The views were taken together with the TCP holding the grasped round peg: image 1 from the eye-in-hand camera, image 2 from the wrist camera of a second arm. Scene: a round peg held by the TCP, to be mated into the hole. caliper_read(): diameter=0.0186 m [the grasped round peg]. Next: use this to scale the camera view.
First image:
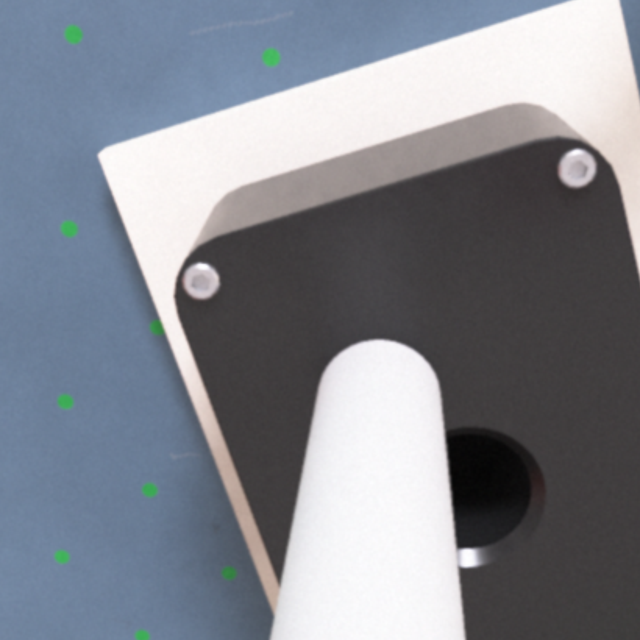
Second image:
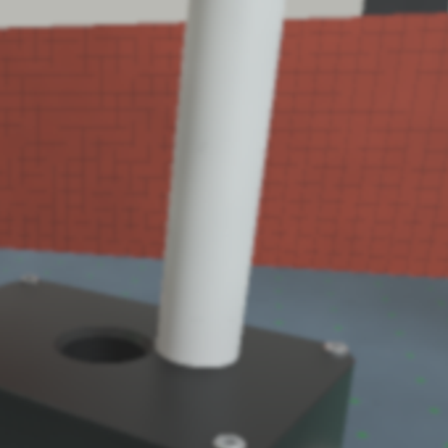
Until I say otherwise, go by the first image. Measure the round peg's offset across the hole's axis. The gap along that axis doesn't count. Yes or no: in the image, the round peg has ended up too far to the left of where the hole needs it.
Yes
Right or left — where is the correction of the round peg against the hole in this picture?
Right
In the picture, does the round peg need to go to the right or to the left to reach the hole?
It needs to go to the right.
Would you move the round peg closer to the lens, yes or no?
No
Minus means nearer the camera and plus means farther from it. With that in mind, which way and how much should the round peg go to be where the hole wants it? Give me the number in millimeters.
+18.8 mm
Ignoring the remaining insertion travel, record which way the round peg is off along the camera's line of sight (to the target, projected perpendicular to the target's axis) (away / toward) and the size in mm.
Toward, 18.8 mm
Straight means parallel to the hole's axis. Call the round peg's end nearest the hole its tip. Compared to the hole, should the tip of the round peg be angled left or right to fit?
Left.
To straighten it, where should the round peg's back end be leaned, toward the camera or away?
It should be leaned away from the camera.
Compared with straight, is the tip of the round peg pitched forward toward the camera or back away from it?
The tip is pitched back away from the camera.
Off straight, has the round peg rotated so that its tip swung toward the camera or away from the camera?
Away from the camera
